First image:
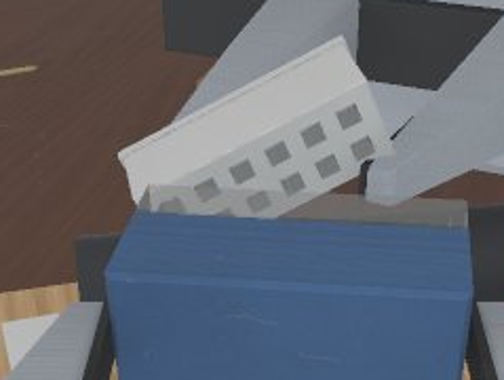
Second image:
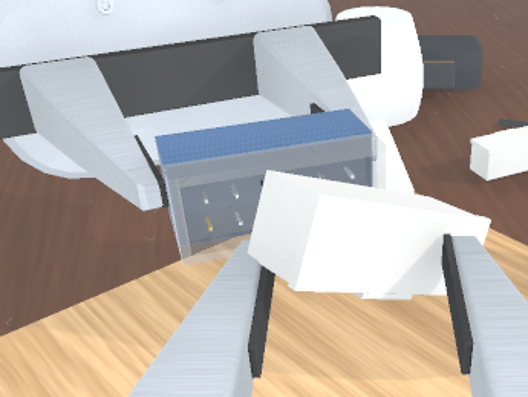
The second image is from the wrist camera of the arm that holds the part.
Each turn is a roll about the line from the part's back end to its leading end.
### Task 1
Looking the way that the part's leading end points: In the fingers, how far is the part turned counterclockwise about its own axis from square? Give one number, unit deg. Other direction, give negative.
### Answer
-21
